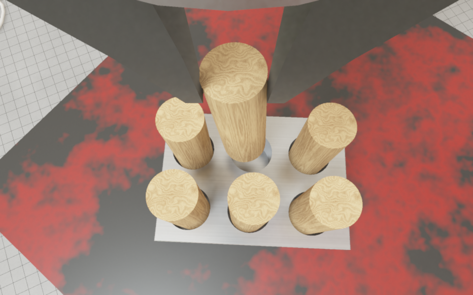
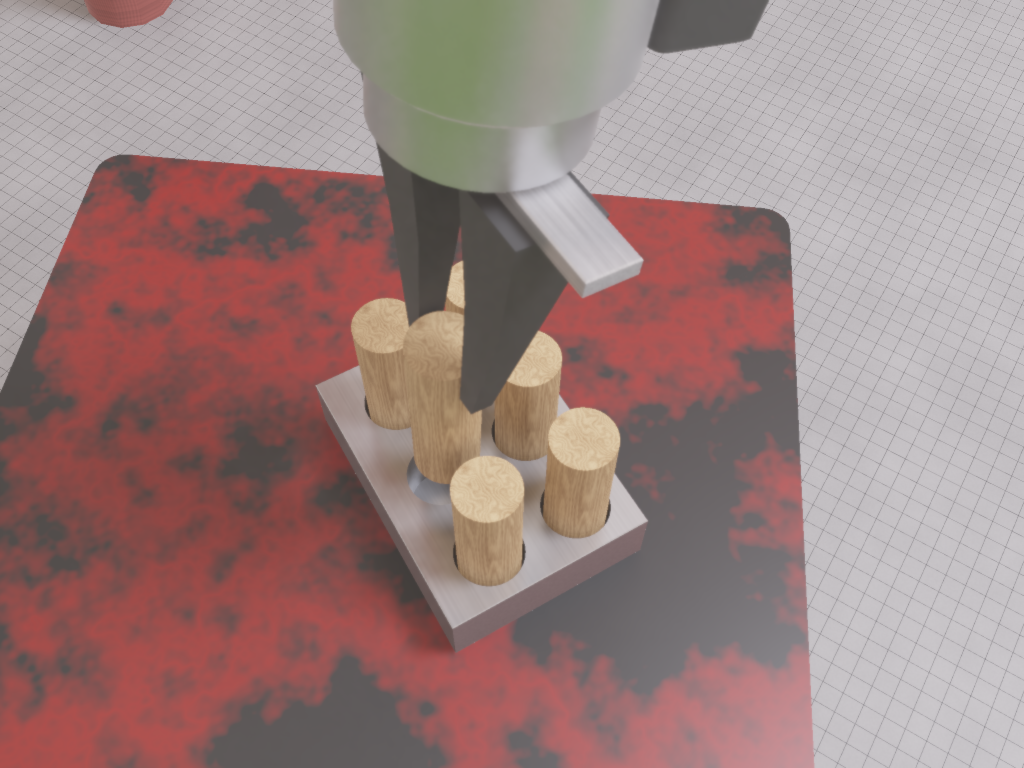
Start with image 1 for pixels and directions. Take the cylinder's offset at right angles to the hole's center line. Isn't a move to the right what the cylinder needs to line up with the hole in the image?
Yes
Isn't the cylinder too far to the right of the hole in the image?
No
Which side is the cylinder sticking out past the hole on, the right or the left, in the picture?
left
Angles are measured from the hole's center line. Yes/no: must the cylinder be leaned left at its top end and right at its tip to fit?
no
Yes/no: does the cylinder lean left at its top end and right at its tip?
yes
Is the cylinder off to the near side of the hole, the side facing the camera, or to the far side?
near
